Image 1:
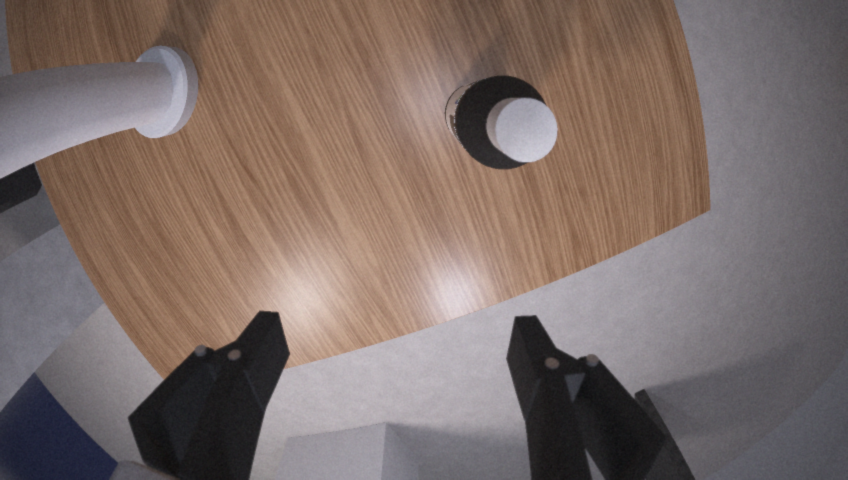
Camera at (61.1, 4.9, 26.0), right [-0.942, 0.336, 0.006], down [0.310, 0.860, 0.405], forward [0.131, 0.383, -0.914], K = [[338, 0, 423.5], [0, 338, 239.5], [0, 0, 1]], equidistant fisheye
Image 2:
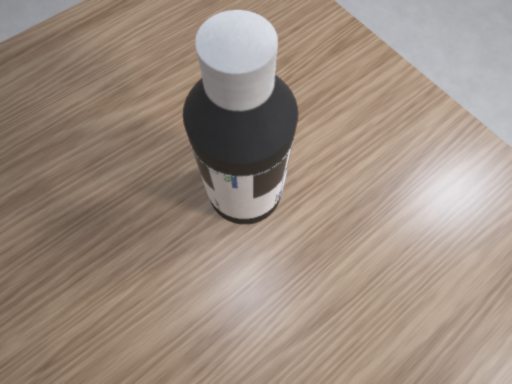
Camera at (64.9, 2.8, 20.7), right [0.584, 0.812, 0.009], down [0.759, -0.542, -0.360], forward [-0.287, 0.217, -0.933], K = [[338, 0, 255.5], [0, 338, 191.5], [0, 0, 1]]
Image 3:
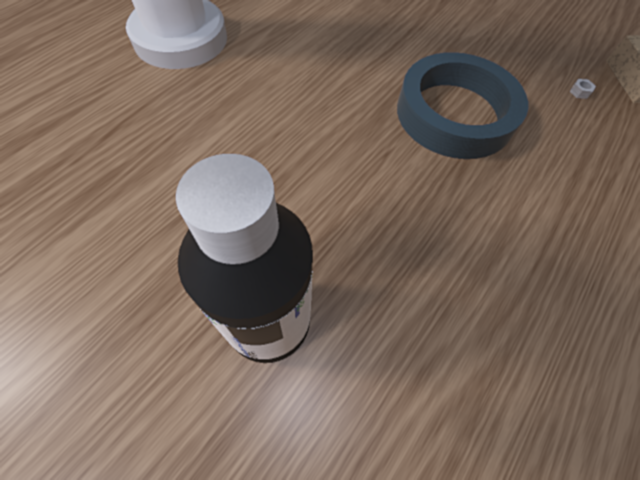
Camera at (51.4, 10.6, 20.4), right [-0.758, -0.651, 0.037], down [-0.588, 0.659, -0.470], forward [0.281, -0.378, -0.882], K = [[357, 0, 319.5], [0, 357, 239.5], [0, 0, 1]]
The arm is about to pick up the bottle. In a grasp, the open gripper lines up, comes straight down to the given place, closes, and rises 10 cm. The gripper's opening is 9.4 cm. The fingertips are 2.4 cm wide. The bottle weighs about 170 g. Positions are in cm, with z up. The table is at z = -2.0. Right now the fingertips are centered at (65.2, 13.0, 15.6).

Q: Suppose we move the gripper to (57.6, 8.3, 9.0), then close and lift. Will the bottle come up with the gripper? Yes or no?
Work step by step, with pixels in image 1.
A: Open fingertips: (415, 137) and (589, 147)
Their height above the table: 11.0 cm
Way in: clear.
The fingers overlap it by 2.9 cm from their tips.
Width at the pads: 3.5 cm
Once gripped, the pads press on it about 35° from head-on.
Weight: about 170 g
Center of mass: (490, 118), 0.6 cm horizontally from the middle of where it's gripped
The pads can hold that.
Answer: Yes

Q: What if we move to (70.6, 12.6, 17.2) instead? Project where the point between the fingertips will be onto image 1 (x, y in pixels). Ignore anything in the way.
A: (269, 384)

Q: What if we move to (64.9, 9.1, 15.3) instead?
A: (360, 252)

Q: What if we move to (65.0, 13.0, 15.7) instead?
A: (397, 340)
